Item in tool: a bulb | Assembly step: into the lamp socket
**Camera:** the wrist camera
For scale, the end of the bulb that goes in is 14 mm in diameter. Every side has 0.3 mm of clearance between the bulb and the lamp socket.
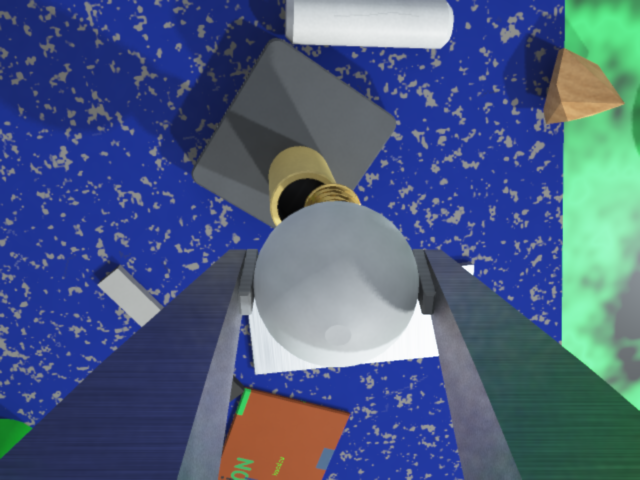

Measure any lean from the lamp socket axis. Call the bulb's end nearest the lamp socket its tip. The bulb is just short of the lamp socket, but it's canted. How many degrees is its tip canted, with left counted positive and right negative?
-8°

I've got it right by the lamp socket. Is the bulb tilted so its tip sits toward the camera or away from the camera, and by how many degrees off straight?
Tip toward the camera, 8°

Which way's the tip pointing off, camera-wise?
Toward the camera.
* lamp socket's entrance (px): (306, 207)
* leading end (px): (332, 208)
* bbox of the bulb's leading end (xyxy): [305, 182, 360, 232]
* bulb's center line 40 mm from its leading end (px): (336, 306)
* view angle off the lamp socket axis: 17°
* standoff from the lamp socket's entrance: 2.5 mm
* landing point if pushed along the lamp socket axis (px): (331, 205)
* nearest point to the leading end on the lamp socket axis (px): (307, 210)
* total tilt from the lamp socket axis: 11°
